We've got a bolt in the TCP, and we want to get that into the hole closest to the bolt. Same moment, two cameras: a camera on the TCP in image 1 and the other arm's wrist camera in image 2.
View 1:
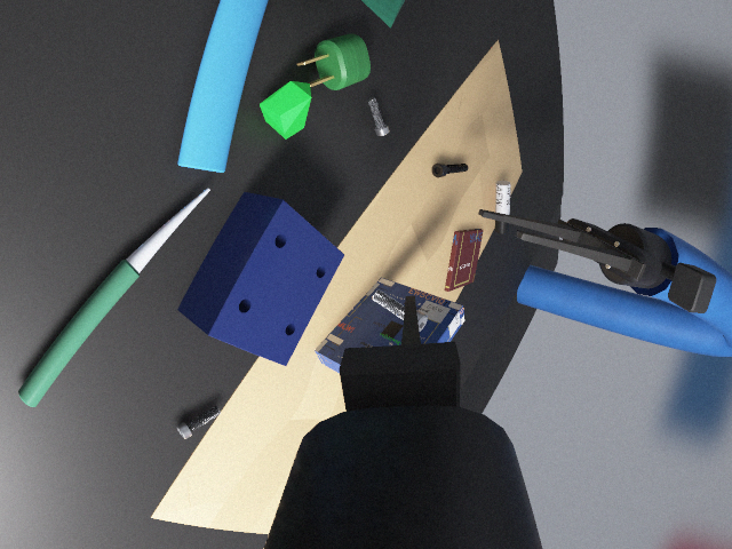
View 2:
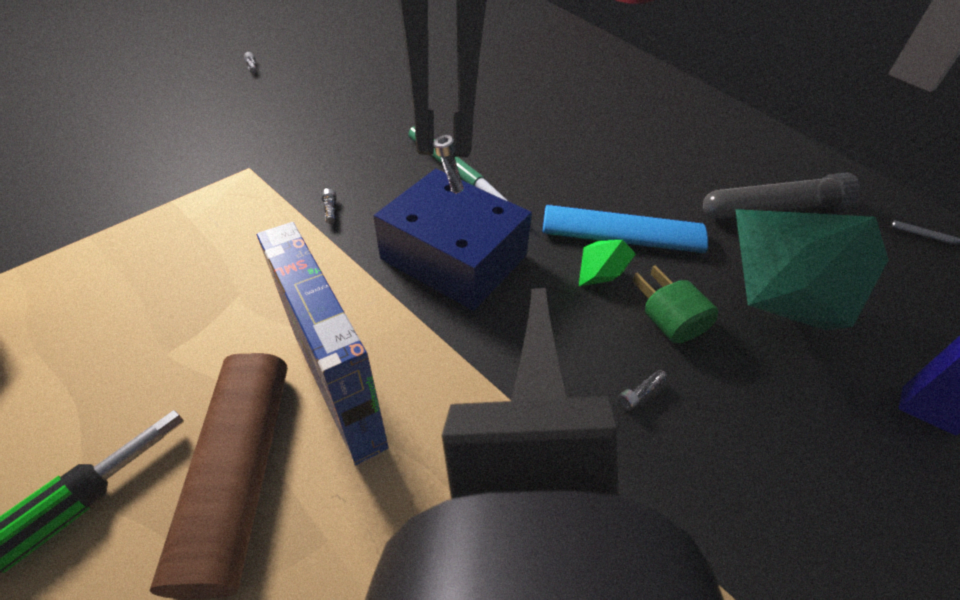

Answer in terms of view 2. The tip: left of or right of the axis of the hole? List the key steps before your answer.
Tip at (457, 189), hole at (461, 243)
Gap along the axis ≈ 35.8 mm
Pushed straight in, it lands at (458, 245)
Its miss has a component of 3.7 px left
Scale that way ≈ 1.92 px/mm
Offset = 3.7 / 1.92 = 1.9 mm
Answer: Left

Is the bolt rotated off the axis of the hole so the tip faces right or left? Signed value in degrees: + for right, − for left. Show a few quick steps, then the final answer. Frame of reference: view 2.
Tip at (457, 189)
20 mm back along its center line: (447, 154)
If it were straight, that would be at (457, 152)
The difference has a component of 10.3 px left
At about 2.26 px/mm, that's 10.3 / 2.26 = 4.6 mm
Its rear end leans asin(4.6 / 20) = 13° that way, so its tip points right
Answer: 13

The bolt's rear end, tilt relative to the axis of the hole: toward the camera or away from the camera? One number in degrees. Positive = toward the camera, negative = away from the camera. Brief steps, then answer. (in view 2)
Tip at (457, 189)
20 mm back along its center line: (447, 154)
If it were straight, that would be at (457, 152)
The difference has a component of 0.2 px toward the camera
At about 1.28 px/mm, that's 0.2 / 1.28 = 0.2 mm
Its rear end leans asin(0.2 / 20) = 1° that way, so its tip points away from the camera
Answer: 1

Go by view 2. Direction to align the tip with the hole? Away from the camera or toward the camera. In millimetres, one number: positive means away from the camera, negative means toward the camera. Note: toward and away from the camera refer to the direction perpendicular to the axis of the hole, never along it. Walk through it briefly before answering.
View 2: tip at (457, 189), hole at (461, 243)
View 1: tip at (376, 294), hole at (321, 271)
Let g be the gap along the axis, d the offset away from view 2's camera, and s the offset to the right in view 2
s ≈ -1.9 mm
In view 2 it looks 25.3 mm out along the axis: 0.74 g + 0.68 d = 25.3
In view 1 it looks 28.0 mm out along the axis: 0.74 g - 0.61 d - 0.29 s = 28.0
Solving: g = 35.7 mm, d = -1.7 mm
Answer: 1.7
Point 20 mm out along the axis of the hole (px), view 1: (349, 282)
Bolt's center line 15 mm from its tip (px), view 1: (401, 311)
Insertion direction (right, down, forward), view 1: [-0.76, -0.26, 0.59]
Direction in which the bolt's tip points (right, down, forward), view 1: [-0.73, -0.47, 0.50]
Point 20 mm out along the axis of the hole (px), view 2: (461, 213)
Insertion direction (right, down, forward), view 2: [-0.02, 0.66, 0.75]
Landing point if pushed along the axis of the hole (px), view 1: (323, 274)

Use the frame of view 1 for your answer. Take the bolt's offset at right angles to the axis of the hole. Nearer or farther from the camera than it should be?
farther
